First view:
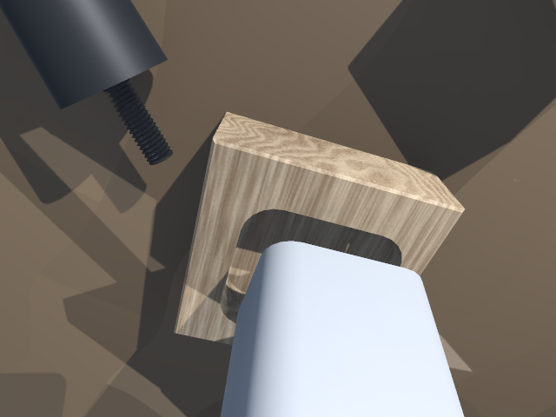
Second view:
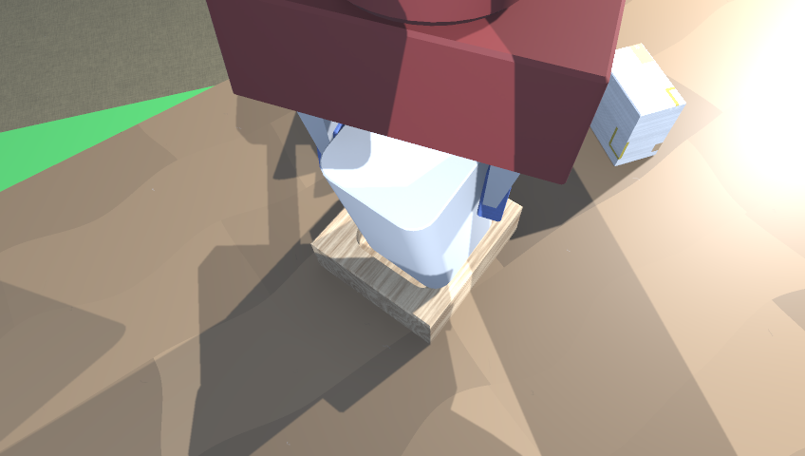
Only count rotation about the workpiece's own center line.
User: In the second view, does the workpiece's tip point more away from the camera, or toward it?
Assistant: away
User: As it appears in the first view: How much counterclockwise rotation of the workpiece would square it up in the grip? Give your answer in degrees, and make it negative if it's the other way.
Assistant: +18
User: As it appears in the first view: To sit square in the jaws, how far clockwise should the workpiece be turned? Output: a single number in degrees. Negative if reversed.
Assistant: -18
